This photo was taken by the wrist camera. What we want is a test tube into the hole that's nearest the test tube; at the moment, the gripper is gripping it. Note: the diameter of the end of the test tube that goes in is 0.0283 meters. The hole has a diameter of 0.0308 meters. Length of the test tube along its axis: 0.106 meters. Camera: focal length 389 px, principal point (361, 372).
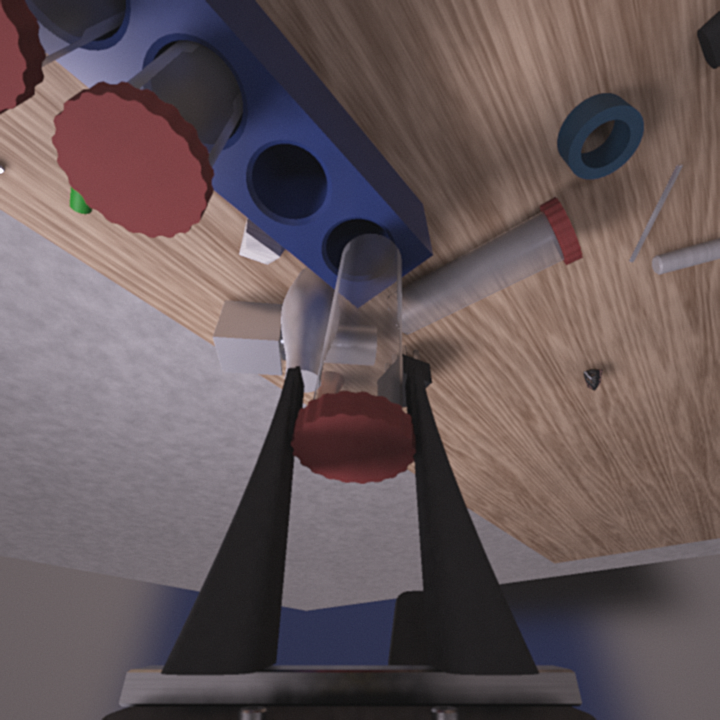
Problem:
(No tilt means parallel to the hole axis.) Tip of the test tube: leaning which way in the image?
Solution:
Right
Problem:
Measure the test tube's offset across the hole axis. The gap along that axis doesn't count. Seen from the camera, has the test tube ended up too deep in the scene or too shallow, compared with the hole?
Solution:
Too deep
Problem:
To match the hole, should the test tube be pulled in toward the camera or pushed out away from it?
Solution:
Pulled in
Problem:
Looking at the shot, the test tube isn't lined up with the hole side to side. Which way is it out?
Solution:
Right
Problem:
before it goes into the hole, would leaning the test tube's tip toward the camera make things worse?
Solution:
no
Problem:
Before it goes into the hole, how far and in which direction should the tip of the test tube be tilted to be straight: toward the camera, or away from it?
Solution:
5.1° toward the camera
